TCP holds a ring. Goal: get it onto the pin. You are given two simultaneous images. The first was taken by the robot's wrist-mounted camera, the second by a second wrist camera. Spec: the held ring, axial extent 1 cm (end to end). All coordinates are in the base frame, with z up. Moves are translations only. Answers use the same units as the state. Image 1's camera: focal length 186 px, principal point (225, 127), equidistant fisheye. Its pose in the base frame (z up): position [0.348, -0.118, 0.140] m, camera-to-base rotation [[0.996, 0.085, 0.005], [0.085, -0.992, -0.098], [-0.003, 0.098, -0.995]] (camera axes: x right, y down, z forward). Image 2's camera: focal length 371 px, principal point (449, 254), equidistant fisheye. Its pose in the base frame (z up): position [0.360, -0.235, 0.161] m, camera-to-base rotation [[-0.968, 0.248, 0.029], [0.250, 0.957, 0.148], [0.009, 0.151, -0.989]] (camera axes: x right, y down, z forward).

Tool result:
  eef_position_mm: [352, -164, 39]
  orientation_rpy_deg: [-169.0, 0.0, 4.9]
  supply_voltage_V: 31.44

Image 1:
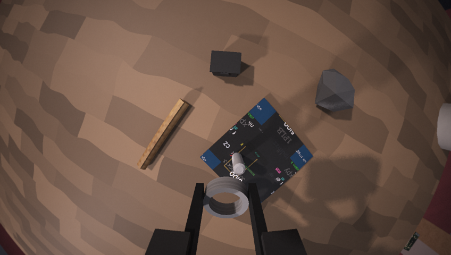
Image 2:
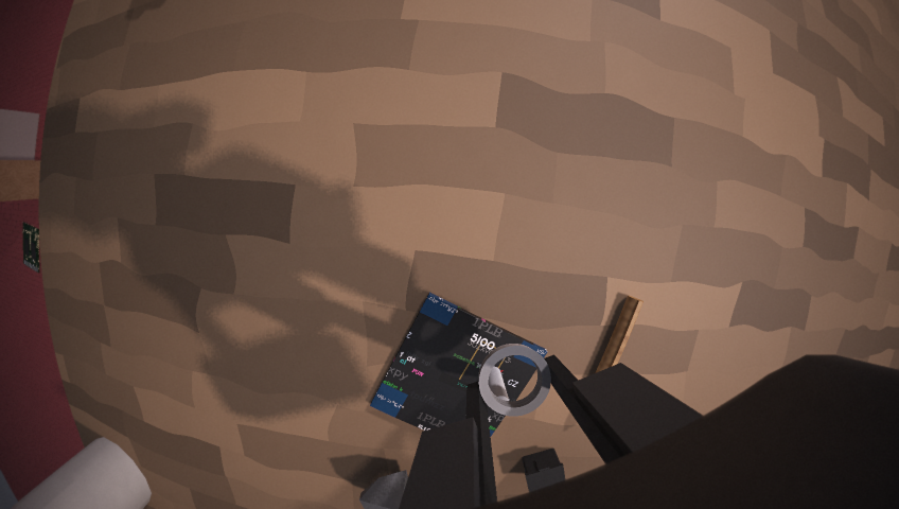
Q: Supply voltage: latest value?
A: 31.44 V

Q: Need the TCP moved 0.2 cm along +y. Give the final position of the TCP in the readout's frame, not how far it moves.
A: [352, -162, 39]
